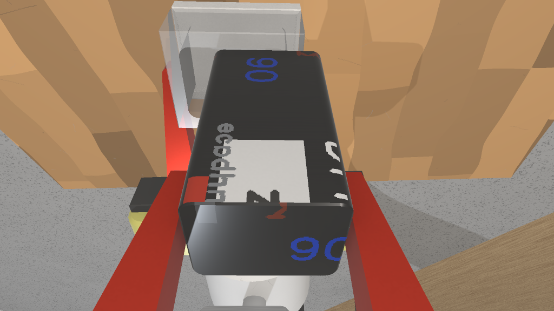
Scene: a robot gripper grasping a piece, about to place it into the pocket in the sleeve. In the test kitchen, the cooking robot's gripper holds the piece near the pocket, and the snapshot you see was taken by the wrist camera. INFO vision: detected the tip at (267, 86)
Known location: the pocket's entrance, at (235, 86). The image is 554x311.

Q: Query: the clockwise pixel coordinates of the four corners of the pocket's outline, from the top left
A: (177, 46), (288, 48), (284, 119), (189, 118)

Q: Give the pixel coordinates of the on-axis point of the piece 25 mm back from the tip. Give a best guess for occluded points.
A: (267, 126)

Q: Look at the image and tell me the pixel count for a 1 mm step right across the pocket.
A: 2.6

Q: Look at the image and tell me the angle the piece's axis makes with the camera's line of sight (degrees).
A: 32

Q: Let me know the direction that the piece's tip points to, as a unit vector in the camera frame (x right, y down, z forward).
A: [-0.01, -0.69, 0.73]

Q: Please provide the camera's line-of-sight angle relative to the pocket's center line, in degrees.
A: 32

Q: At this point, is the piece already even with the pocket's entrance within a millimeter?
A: Yes

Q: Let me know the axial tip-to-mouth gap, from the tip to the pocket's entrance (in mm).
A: 0

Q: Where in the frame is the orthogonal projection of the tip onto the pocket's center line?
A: (235, 86)

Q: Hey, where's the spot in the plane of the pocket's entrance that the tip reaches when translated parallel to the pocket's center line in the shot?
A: (267, 86)

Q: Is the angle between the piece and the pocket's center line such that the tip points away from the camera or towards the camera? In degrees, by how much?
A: 0°

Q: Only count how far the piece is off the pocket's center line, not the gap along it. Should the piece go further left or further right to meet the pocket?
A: left

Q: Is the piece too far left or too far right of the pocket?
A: right

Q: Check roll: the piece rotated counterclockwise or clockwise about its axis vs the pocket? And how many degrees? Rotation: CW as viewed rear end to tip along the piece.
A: 0°

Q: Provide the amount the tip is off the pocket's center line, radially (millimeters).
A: 13
